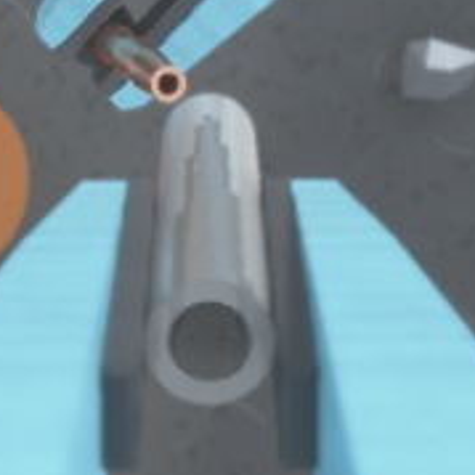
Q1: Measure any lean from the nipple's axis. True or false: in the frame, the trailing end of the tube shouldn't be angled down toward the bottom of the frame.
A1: True
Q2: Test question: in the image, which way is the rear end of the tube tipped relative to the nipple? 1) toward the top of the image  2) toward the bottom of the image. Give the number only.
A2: 2
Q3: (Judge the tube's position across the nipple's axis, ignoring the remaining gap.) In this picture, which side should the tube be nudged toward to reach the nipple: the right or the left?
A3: It should be nudged toward the right.
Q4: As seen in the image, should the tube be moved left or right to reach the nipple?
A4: Right
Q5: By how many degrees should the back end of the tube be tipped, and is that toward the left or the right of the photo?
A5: 15.4°, toward the right.
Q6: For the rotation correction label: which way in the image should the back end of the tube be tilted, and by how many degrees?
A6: Right, 15.4°
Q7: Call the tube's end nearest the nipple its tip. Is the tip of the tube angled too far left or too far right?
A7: Too far right
